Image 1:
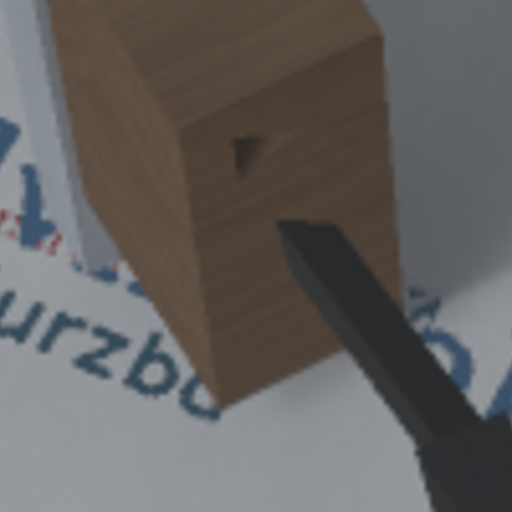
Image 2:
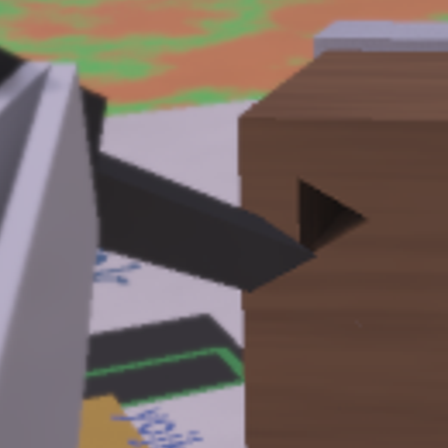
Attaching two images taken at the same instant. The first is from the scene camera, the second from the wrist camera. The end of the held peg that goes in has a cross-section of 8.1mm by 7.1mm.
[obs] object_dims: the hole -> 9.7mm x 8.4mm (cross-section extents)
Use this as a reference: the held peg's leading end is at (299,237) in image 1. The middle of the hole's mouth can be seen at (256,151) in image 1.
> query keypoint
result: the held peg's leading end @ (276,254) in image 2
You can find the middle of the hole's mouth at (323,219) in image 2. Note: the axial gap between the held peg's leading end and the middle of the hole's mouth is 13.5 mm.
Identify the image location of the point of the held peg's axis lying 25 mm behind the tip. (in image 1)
(373,338)
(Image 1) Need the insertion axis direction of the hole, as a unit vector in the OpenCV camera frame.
[-0.50, -0.80, 0.33]
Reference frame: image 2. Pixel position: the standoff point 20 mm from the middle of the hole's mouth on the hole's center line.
(271,276)
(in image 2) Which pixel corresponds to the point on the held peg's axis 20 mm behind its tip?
(204,229)
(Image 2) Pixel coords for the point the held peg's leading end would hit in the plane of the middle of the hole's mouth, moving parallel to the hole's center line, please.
(310,217)
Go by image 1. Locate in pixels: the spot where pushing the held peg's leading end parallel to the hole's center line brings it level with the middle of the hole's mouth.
(245,155)
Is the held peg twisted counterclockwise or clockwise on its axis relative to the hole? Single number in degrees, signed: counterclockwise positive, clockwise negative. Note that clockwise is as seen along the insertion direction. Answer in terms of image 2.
0
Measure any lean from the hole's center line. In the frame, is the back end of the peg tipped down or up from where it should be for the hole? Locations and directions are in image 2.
up
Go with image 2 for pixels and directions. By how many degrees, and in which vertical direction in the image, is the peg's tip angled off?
25° down
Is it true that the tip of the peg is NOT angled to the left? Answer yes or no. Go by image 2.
yes
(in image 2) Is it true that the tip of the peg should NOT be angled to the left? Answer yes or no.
no
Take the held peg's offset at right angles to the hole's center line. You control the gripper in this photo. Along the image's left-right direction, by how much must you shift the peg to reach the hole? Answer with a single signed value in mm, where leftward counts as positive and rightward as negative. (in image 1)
-1.3 mm
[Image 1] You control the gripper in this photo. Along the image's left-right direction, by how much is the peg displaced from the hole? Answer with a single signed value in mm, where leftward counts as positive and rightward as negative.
+1.3 mm
